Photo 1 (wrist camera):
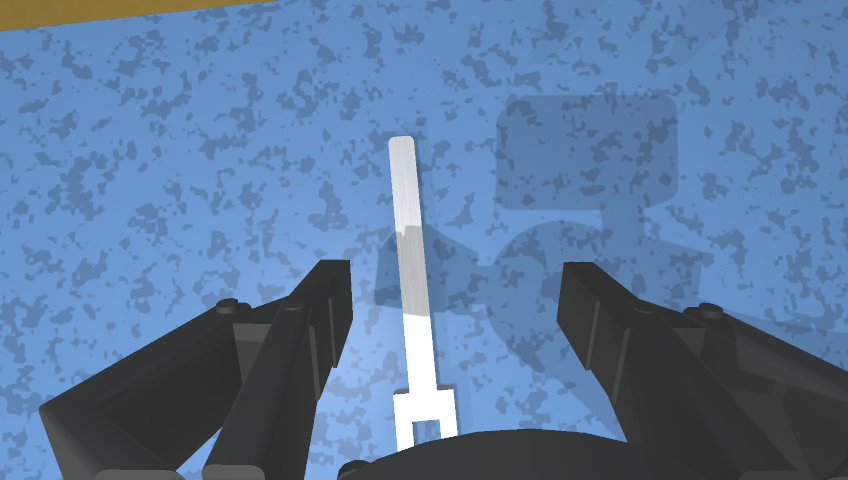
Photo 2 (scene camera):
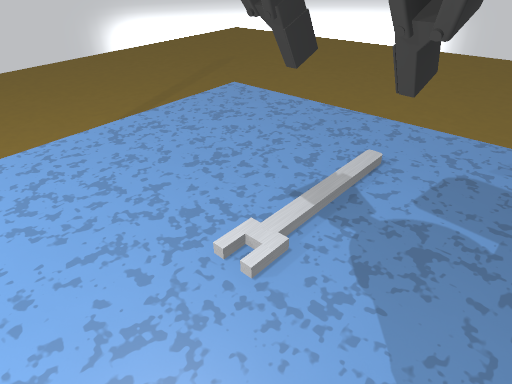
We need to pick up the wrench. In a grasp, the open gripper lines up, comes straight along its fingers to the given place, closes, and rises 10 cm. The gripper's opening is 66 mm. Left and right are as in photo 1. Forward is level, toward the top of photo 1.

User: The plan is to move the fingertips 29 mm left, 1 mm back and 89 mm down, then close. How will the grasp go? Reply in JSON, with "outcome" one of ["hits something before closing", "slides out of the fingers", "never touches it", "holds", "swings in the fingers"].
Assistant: {"outcome": "holds"}
